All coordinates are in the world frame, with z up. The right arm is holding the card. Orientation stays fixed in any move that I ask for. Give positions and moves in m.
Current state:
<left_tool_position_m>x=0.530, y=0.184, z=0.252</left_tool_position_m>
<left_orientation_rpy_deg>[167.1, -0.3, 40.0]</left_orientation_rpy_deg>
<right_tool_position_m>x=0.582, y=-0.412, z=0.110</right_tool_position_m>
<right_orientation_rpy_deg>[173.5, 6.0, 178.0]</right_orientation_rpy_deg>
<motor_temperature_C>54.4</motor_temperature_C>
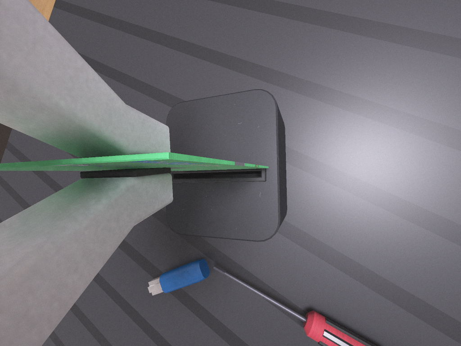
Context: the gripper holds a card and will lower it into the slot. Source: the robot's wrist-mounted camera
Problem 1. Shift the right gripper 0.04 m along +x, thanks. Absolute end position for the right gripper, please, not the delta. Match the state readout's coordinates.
x=0.622, y=-0.412, z=0.110
